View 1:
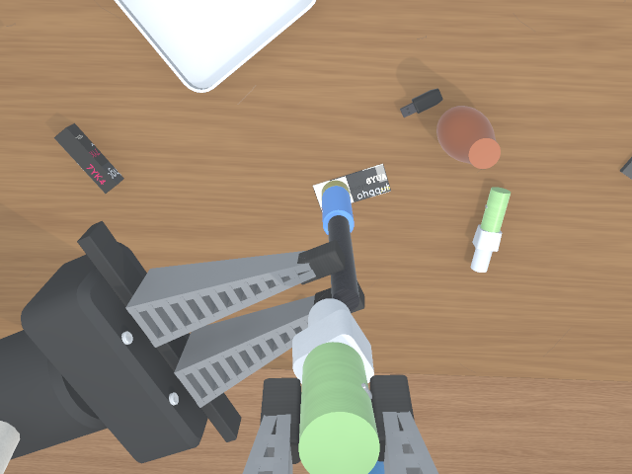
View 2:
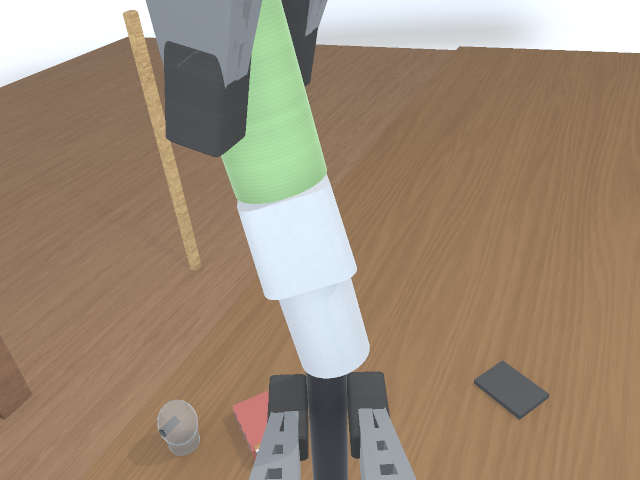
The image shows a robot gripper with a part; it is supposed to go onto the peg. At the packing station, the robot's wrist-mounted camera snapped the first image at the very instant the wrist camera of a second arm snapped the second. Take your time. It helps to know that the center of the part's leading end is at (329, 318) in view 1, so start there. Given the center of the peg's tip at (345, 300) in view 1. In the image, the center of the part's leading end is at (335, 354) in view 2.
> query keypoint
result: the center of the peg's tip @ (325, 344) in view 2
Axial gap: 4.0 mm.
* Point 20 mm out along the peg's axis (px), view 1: (349, 333)
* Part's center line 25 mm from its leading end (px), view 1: (331, 346)
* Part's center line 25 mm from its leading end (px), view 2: (305, 258)
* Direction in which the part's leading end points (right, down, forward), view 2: [0.25, 0.85, 0.45]
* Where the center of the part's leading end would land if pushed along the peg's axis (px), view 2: (335, 367)
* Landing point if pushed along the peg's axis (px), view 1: (329, 312)

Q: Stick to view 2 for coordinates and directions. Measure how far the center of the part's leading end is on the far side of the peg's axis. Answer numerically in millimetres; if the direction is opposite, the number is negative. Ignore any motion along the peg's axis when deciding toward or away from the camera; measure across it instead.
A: -7.4

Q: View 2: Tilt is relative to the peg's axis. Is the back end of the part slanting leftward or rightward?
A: It slants leftward.

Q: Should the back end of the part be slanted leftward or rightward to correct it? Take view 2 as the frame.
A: It should be slanted rightward.

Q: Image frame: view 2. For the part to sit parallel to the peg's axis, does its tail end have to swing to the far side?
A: No

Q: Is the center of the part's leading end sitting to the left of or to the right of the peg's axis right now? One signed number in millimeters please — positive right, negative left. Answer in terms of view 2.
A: 2.2
